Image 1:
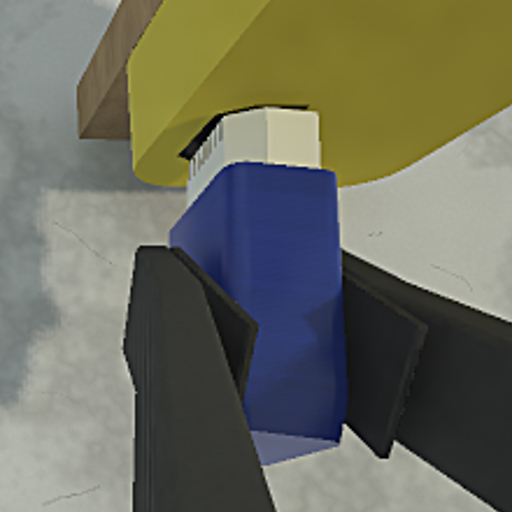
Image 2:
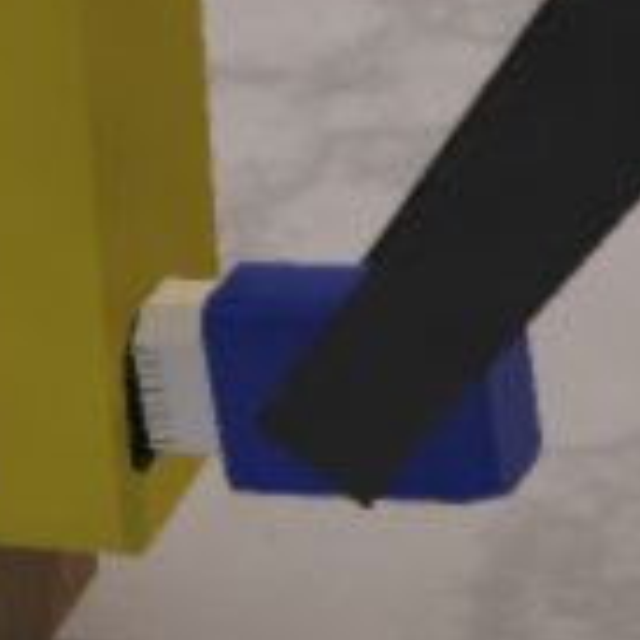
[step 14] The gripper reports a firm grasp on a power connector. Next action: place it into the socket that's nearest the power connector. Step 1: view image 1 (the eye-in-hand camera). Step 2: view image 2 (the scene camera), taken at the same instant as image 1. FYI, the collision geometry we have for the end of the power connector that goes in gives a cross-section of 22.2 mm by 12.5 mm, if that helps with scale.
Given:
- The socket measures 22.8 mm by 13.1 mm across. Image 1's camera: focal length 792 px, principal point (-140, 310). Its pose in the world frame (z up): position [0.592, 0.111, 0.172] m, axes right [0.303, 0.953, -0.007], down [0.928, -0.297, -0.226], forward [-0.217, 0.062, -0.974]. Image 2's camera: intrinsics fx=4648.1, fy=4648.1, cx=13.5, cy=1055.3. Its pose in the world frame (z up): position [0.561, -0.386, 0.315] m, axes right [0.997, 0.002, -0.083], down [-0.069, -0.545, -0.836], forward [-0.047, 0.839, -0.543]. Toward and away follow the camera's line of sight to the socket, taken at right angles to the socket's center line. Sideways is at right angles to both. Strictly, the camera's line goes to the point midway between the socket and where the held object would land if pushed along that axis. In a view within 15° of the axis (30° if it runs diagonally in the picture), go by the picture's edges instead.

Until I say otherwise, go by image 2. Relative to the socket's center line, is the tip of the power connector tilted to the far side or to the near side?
far side
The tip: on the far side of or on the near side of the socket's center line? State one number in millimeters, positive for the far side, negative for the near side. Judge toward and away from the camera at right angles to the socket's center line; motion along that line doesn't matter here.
-1.4
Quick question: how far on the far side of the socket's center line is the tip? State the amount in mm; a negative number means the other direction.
-1.4
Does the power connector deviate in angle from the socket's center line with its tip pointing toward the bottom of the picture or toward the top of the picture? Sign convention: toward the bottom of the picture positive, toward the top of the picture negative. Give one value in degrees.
1
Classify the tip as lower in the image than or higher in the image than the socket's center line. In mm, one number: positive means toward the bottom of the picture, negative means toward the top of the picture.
-2.8
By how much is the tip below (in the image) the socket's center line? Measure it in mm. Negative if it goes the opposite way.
-2.8
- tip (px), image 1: (243, 144)
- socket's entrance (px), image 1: (234, 137)
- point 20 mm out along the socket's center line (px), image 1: (244, 249)
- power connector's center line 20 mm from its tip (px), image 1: (245, 255)
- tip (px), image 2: (159, 374)
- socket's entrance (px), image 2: (141, 394)
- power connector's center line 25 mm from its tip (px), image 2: (330, 381)
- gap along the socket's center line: 2.7 mm
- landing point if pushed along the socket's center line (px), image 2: (140, 373)
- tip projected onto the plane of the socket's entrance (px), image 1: (242, 128)
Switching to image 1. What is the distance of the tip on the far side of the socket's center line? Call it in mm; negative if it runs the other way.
-2.8
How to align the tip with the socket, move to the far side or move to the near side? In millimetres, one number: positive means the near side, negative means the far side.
-2.8
